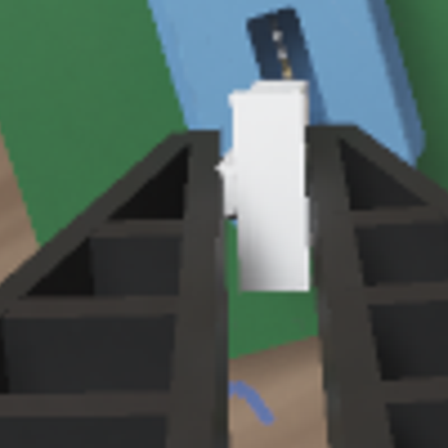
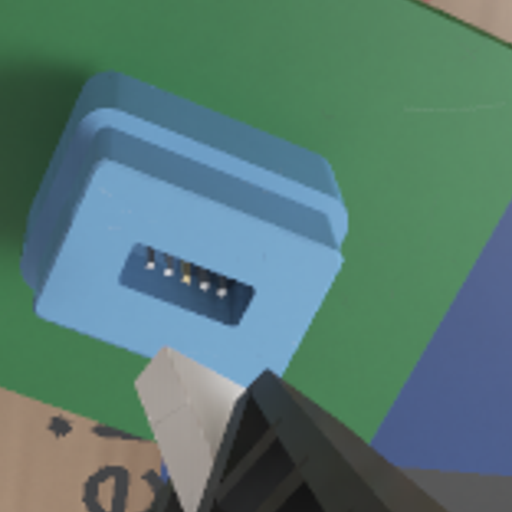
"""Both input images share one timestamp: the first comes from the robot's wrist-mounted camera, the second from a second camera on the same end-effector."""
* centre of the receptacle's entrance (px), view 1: (288,77)
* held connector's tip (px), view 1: (283,156)
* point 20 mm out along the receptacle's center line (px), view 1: (303,136)
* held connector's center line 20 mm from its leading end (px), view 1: (272,189)
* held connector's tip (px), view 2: (206,394)
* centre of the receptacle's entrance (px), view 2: (186,285)
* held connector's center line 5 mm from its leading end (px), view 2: (221,426)
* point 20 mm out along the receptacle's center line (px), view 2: (194,386)
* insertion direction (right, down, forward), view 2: [-0.07, -0.47, 0.88]
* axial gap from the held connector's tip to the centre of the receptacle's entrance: 24.3 mm
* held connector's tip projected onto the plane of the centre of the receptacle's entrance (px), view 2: (195,270)
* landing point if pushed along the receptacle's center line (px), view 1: (268,82)
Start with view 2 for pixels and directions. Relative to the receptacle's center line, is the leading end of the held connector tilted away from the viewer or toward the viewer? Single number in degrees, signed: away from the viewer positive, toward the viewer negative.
-3.2
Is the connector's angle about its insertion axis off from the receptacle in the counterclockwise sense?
No.
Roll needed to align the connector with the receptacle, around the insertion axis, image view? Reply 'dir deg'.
ccw 13.5
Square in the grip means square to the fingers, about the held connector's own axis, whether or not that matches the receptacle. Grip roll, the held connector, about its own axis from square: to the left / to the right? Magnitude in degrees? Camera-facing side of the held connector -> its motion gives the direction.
right, 0.3 degrees
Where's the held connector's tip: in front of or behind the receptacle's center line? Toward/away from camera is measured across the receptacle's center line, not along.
in front
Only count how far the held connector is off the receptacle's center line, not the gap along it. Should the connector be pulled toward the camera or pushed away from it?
pushed
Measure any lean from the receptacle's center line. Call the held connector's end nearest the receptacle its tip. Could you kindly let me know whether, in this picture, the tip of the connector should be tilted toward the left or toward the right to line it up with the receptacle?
The tip should be tilted toward the right.
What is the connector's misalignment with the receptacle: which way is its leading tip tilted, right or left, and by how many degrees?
Left, 11.5 degrees
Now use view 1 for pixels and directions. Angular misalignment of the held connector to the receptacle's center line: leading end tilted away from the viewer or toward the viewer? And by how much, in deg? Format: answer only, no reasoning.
away, 11.4 degrees
